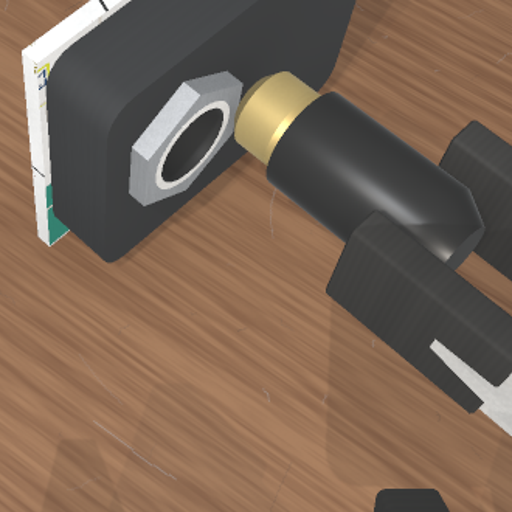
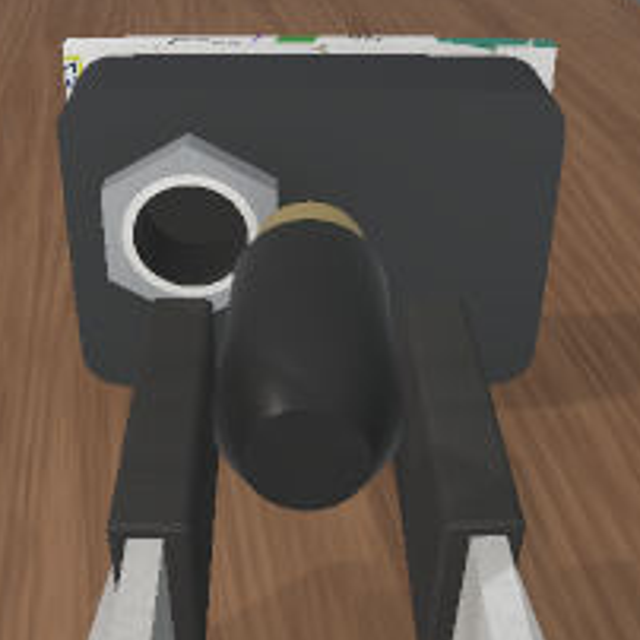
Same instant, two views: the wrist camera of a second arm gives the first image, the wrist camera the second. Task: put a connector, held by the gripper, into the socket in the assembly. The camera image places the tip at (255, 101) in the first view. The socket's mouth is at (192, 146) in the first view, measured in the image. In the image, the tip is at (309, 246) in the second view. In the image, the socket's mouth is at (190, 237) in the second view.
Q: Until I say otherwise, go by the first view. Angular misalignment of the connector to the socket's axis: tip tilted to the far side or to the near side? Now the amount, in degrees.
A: far side, 4°
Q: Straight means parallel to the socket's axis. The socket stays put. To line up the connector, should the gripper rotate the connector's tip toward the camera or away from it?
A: Rotate the tip 4° toward the camera.
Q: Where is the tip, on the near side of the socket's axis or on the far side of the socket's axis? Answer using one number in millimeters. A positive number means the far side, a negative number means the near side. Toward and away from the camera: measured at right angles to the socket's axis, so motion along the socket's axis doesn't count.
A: 11.4
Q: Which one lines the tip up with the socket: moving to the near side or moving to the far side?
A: near side
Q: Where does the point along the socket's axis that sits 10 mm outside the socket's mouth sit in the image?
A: (228, 175)
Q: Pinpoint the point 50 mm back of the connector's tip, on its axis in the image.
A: (440, 243)
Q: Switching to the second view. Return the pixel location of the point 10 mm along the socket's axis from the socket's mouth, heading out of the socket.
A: (185, 270)
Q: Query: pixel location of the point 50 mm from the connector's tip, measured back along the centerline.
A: (307, 438)
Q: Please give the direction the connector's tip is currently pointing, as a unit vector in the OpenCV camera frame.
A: [0.03, -0.39, 0.92]
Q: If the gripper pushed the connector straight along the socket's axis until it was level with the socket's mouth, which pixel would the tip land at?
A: (309, 244)
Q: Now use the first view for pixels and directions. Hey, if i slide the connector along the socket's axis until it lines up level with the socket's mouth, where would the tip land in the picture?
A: (253, 100)
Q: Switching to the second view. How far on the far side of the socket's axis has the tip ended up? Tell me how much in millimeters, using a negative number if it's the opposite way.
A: 0.2
